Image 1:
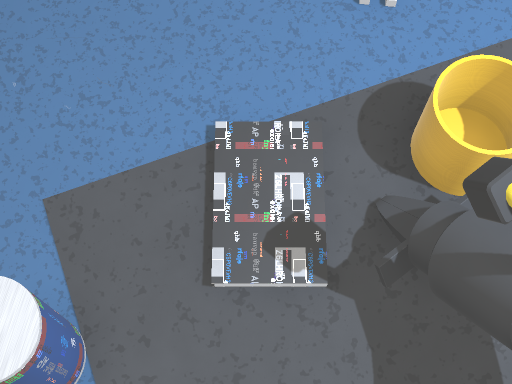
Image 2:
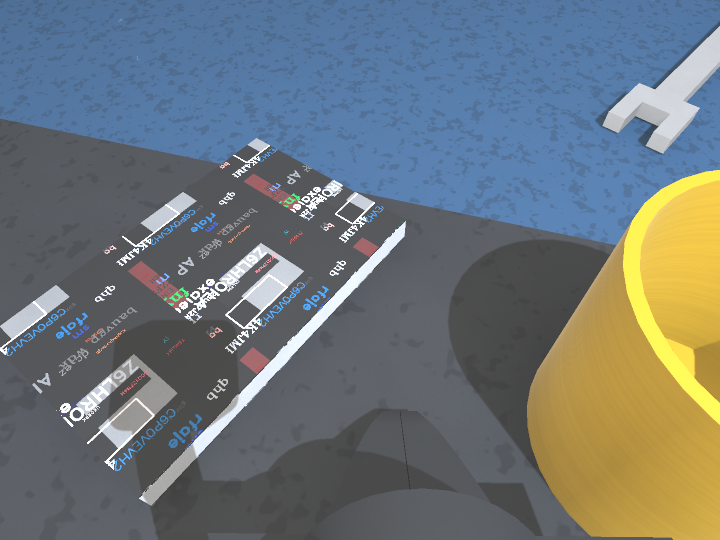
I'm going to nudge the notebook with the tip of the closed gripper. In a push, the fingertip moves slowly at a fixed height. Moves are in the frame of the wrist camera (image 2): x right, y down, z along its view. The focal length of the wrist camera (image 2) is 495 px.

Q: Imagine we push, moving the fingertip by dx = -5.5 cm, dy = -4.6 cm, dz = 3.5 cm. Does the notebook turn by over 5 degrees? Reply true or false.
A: true
